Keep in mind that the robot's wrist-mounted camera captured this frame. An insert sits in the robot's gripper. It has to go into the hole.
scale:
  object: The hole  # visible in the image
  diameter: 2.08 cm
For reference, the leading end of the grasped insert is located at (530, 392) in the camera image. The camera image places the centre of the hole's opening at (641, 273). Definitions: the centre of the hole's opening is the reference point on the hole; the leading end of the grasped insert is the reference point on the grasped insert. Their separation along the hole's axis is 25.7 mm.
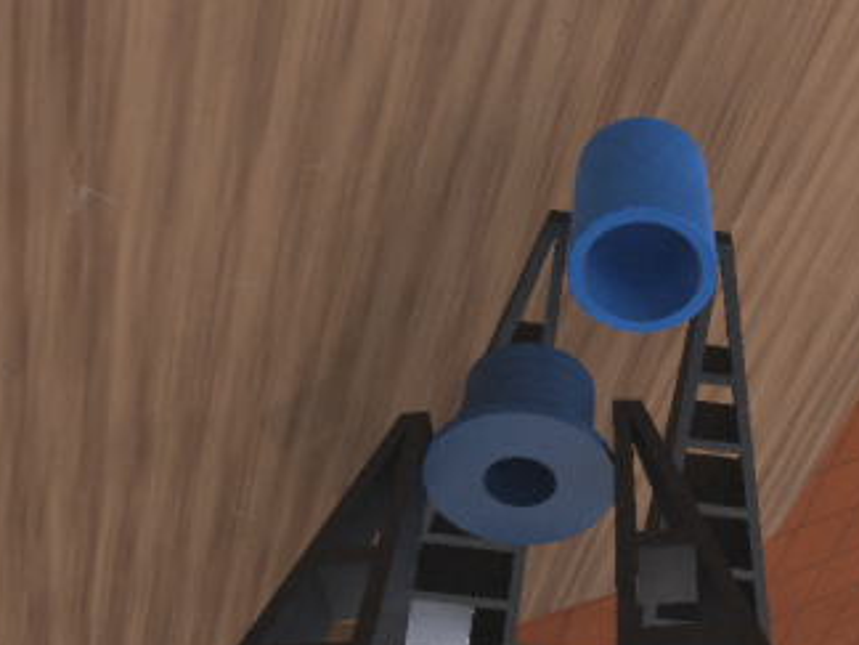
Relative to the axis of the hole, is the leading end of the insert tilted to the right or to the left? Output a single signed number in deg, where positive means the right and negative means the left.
-1
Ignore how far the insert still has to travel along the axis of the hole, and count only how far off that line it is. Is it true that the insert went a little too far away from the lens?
Yes
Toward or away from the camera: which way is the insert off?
Away from the camera
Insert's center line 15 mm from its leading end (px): (521, 466)
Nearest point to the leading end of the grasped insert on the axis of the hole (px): (642, 368)
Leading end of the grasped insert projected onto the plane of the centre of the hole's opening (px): (543, 295)
